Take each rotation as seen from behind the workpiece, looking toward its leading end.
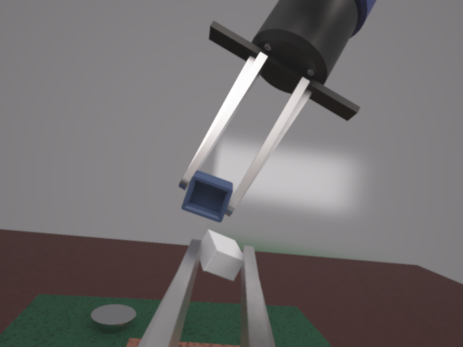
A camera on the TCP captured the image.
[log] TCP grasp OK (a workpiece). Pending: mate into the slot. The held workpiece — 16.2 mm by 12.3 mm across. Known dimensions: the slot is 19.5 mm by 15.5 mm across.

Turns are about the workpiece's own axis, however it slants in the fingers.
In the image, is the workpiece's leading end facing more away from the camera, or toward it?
Away
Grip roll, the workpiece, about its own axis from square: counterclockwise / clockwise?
Clockwise
